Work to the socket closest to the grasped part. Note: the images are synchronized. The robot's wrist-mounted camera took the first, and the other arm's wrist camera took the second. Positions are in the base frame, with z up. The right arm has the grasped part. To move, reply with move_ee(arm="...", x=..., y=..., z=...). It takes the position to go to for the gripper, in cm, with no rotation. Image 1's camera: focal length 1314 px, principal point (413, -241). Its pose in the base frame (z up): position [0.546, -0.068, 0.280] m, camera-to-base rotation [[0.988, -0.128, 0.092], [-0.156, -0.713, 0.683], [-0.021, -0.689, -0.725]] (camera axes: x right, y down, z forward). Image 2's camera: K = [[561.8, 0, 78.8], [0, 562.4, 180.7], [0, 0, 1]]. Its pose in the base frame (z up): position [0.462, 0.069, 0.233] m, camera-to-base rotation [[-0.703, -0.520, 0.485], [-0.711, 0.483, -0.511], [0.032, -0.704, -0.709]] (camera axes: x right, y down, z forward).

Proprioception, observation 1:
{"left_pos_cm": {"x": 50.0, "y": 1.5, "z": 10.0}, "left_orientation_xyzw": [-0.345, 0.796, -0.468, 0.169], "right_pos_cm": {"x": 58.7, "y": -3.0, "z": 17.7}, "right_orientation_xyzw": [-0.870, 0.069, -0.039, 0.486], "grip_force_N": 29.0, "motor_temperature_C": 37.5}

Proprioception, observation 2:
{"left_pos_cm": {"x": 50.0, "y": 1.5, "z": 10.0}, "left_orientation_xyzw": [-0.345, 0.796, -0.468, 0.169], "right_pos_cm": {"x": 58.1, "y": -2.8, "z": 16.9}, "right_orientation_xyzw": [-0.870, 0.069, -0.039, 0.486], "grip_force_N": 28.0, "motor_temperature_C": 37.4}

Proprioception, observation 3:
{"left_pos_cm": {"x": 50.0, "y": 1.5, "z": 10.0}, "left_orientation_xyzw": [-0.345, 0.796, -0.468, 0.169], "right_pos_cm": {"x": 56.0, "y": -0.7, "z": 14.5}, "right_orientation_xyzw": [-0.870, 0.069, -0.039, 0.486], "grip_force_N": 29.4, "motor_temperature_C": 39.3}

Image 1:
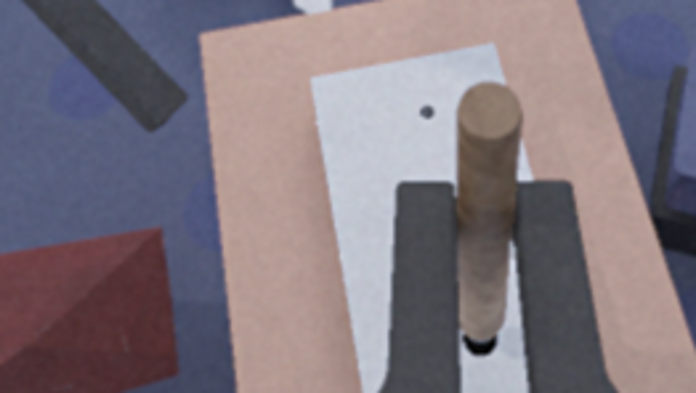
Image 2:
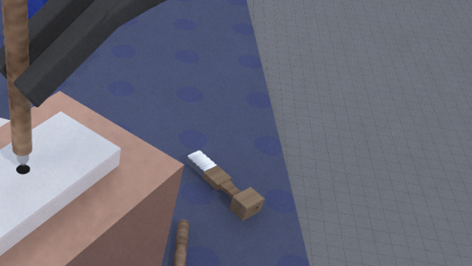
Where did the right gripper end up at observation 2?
{"x": 58.1, "y": -2.8, "z": 16.9}

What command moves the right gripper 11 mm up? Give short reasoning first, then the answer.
Now at {"x": 56.0, "y": -0.7, "z": 14.5}
Move by {"x": 0.0, "y": 0.0, "z": 1.1}
x: 56.0 + 0.0 = 56.0
y: -0.7 + 0.0 = -0.7
z: 14.5 + 1.1 = 15.6
Final answer: move_ee(arm="right", x=56.0, y=-0.7, z=15.6)

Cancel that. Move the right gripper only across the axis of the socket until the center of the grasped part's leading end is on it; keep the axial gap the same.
move_ee(arm="right", x=56.0, y=-0.7, z=14.5)
